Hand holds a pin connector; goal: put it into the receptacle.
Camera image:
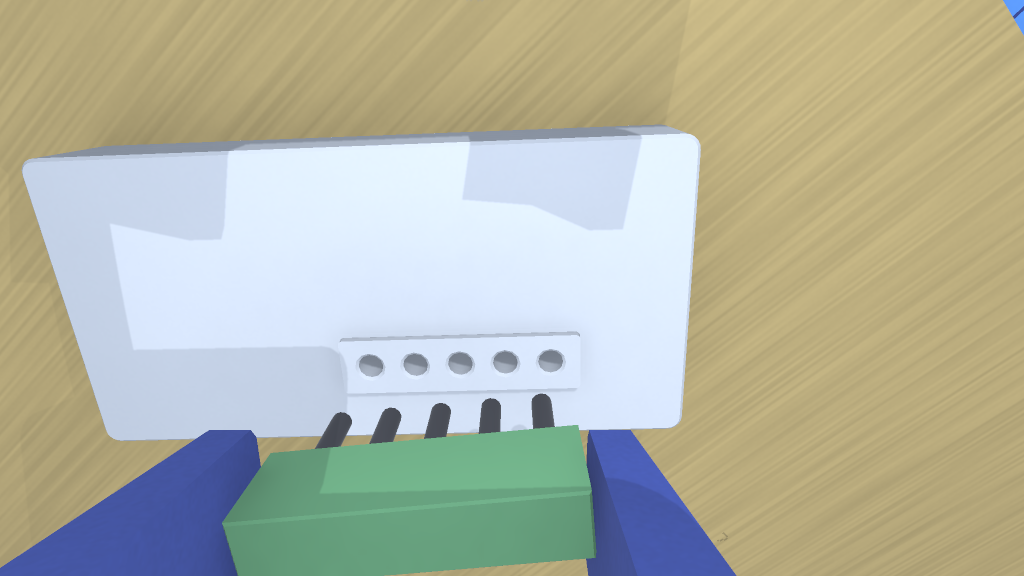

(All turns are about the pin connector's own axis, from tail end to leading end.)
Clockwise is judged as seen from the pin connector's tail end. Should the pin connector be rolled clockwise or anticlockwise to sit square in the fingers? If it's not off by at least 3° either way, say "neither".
Clockwise
